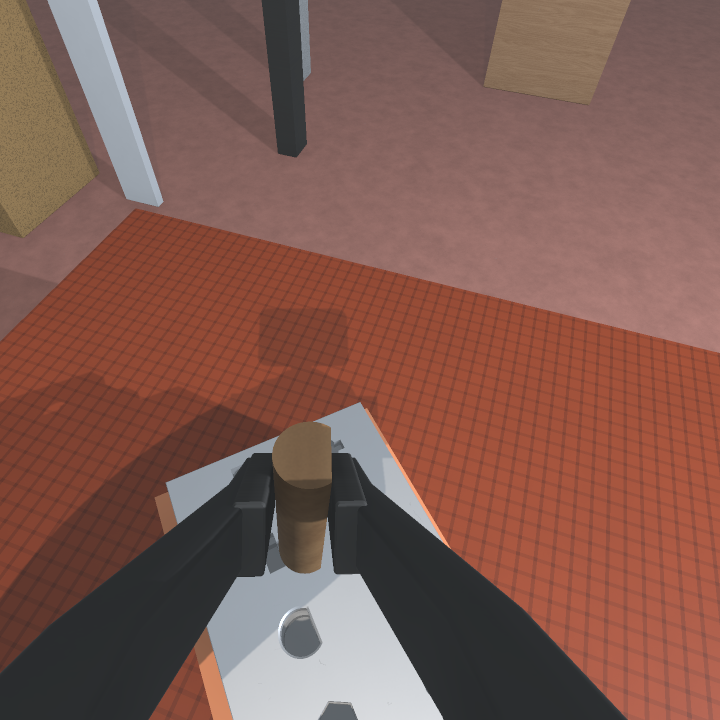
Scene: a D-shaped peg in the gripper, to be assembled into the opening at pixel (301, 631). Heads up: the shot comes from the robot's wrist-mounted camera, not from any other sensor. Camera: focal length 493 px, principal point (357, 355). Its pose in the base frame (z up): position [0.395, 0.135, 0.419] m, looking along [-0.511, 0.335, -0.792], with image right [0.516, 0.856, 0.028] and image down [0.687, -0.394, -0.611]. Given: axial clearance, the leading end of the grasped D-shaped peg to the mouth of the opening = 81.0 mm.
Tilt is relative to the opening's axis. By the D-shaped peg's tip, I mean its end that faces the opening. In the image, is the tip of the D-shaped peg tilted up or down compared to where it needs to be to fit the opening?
down
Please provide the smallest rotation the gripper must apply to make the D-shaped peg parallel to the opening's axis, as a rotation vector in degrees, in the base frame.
[4, 0, 0]
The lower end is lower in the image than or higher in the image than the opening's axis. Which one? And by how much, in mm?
higher, 17 mm
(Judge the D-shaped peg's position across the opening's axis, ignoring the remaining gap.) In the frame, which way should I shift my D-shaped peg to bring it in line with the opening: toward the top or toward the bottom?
bottom
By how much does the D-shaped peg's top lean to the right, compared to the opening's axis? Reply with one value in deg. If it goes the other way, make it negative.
4
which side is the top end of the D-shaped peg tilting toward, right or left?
right
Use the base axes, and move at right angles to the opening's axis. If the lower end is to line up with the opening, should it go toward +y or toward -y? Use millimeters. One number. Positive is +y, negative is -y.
-13
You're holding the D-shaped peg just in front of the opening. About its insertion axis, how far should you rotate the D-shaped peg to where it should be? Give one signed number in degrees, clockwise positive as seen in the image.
-24°
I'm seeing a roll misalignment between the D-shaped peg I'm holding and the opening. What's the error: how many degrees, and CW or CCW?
24° CW
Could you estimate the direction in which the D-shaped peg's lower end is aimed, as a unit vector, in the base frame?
[-0.01, -0.08, -1.00]
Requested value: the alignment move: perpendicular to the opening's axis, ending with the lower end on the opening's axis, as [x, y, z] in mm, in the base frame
[12.0, -13.4, 0.0]
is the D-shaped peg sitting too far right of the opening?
yes
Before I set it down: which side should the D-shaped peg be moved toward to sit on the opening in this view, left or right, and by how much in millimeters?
Left, 5 millimeters
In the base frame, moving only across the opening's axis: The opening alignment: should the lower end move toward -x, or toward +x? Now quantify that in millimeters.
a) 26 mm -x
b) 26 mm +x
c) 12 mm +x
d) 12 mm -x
c
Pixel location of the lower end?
(305, 546)
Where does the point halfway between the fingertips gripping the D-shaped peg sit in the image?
(301, 480)
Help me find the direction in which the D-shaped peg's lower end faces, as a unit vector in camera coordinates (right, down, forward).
[-0.10, 0.63, 0.77]
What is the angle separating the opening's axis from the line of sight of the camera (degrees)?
9 degrees
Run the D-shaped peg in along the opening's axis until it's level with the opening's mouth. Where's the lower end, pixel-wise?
(314, 593)
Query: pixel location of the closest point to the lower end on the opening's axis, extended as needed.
(288, 594)
